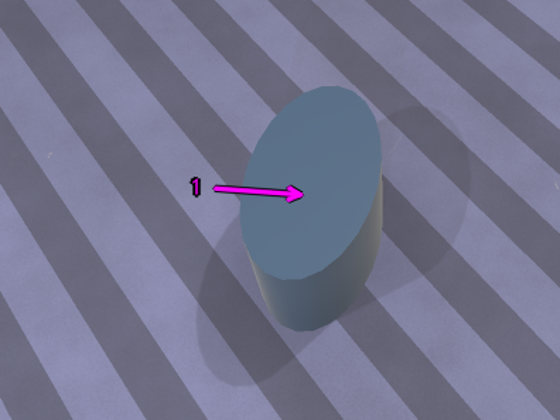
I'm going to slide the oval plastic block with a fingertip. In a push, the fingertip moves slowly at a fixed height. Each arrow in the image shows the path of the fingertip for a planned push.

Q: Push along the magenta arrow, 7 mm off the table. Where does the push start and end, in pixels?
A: From (215, 188) to (300, 194)

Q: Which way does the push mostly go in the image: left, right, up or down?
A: right

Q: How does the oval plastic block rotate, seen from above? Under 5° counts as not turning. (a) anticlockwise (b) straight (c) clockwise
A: c
